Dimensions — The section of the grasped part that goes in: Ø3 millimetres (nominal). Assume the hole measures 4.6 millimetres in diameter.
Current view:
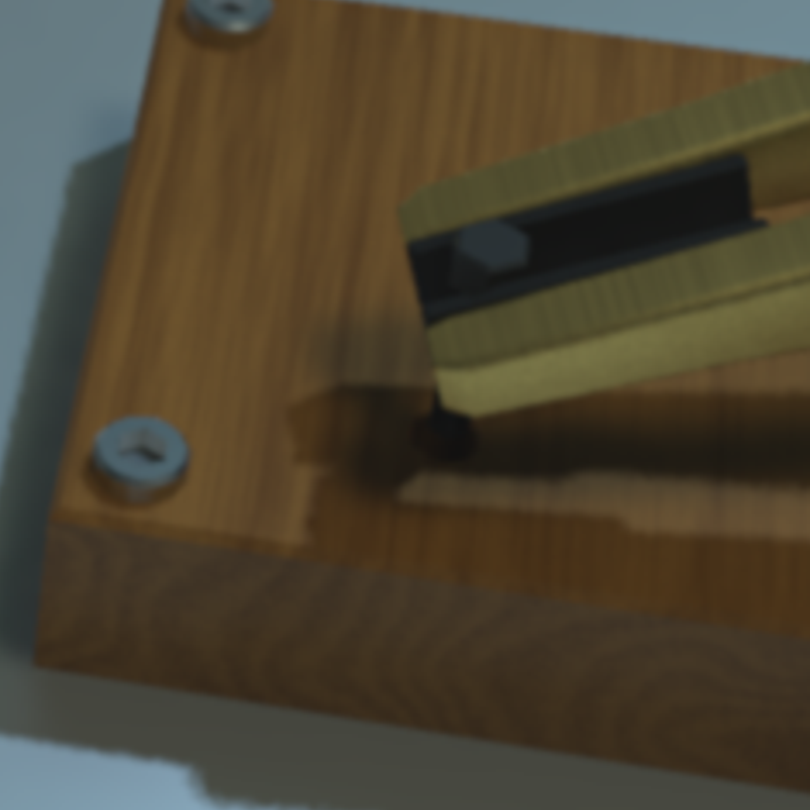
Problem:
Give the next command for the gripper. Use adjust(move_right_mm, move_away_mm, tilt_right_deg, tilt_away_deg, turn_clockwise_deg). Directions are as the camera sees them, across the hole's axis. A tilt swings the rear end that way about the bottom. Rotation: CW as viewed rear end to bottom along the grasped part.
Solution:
adjust(0.0, 0.0, 0, 0, 0)
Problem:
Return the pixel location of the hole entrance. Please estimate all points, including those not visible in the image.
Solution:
[445, 435]
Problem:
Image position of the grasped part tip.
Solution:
[448, 424]
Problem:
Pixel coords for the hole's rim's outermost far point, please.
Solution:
[451, 413]
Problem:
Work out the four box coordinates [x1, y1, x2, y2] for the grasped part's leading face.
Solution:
[427, 409, 470, 439]
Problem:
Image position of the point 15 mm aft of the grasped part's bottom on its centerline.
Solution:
[488, 262]
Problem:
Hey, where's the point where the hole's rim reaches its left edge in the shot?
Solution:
[412, 428]
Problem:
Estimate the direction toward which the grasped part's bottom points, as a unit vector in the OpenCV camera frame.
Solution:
[0.00, 0.61, 0.79]
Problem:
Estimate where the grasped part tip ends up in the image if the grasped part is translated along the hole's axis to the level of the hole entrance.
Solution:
[446, 435]
